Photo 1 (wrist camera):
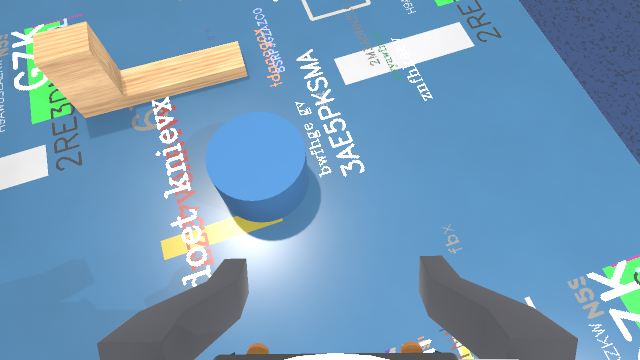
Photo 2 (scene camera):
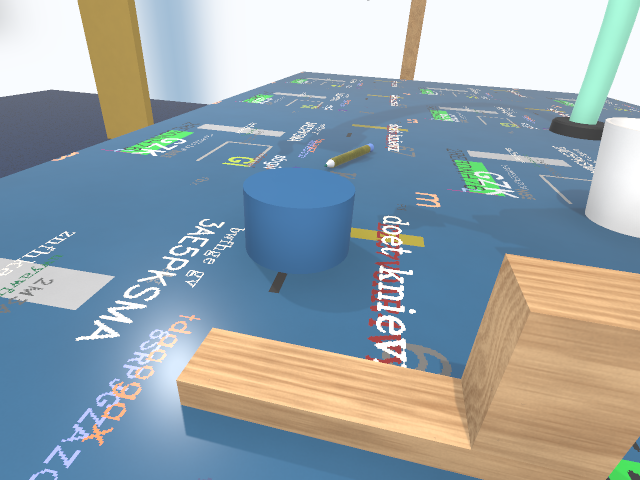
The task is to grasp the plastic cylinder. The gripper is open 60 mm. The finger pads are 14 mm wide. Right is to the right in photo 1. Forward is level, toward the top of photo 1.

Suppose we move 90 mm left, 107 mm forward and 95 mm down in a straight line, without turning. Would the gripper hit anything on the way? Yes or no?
No
